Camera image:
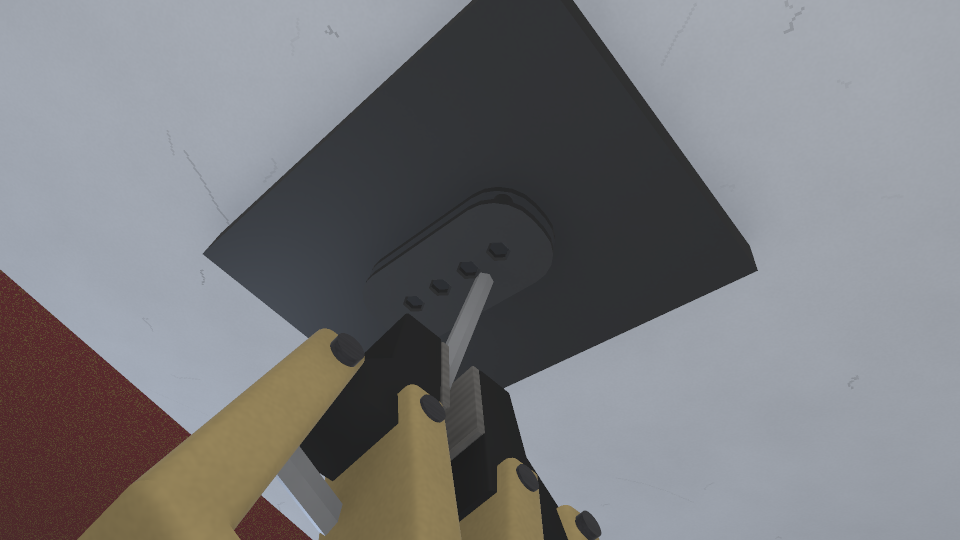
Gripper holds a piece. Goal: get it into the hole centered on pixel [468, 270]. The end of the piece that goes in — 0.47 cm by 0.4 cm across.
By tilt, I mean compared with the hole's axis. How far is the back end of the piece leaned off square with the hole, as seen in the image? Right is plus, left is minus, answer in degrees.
-5°

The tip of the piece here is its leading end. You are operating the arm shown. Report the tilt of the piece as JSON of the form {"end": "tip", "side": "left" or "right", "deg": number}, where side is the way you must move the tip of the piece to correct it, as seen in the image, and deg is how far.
{"end": "tip", "side": "left", "deg": 5}

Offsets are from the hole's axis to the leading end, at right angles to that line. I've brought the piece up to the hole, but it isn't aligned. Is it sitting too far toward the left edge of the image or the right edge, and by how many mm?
The right edge, 4.6 mm

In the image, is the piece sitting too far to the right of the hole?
Yes

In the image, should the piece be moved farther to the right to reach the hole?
No

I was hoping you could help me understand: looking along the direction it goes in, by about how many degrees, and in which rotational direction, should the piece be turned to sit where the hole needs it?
14° counterclockwise

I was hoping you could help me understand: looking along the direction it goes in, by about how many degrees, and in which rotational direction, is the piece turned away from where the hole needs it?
14° clockwise

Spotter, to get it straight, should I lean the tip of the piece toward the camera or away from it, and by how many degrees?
Toward the camera, 7°
